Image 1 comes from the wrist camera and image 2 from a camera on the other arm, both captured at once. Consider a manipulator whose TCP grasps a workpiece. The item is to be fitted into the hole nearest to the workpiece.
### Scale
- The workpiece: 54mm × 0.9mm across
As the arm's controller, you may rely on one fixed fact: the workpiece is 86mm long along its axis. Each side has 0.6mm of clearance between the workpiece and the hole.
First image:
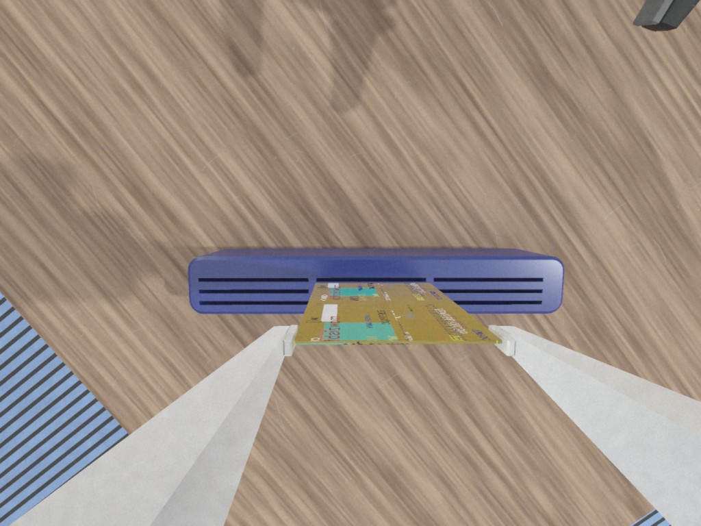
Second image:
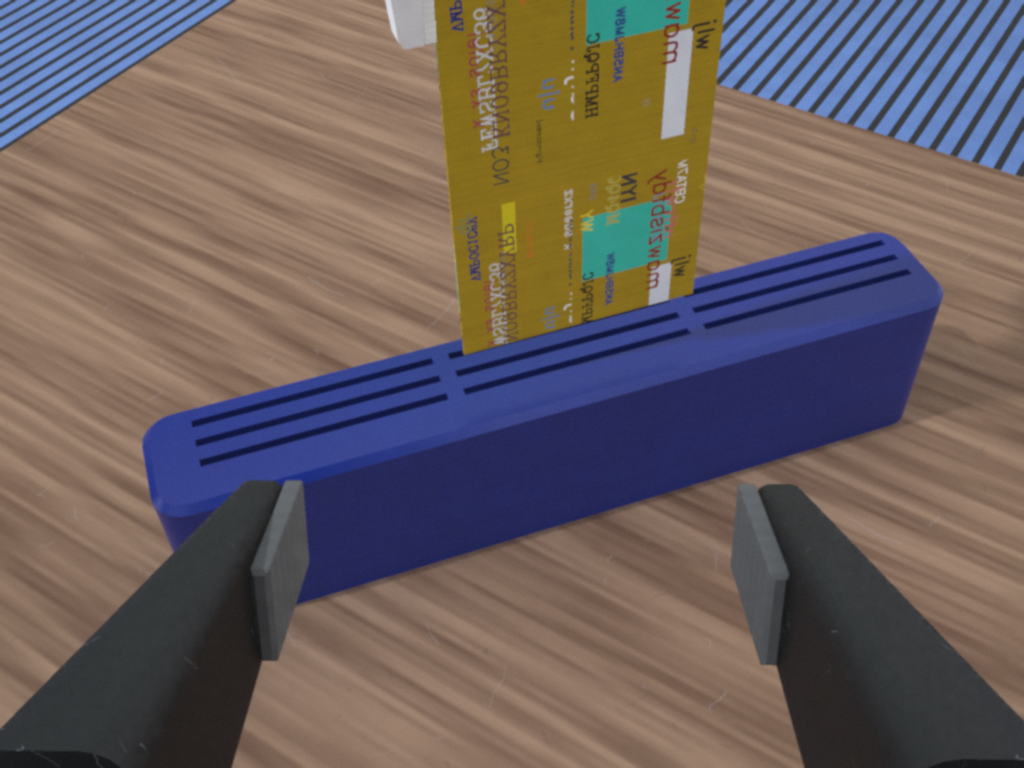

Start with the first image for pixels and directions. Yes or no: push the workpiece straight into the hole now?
Yes. It's lined up and straight, so slide it straight in.
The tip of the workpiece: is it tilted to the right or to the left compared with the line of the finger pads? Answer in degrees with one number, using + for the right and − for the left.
-1
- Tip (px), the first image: (372, 284)
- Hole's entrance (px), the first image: (371, 279)
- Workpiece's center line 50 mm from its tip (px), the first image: (383, 309)
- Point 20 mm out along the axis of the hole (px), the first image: (374, 287)
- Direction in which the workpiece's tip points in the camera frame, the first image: [-0.01, -0.12, 0.99]
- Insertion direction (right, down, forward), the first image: [-0.01, -0.12, 0.99]
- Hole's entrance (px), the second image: (579, 360)
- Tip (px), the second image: (580, 322)
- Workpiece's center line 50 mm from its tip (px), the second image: (583, 131)
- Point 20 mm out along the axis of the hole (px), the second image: (580, 295)
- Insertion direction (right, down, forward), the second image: [0.02, 0.68, 0.73]
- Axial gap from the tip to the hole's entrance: 12.0 mm
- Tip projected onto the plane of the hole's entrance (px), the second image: (579, 360)
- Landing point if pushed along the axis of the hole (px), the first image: (371, 279)
